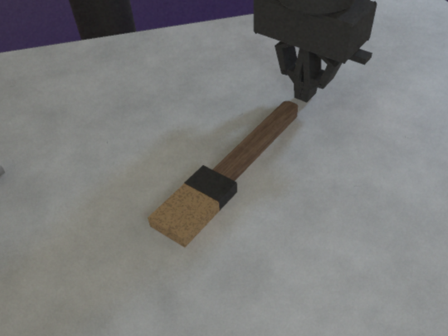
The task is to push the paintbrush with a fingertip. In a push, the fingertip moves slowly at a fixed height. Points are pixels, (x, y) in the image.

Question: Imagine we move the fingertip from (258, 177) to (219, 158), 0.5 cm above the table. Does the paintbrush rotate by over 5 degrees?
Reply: Yes.
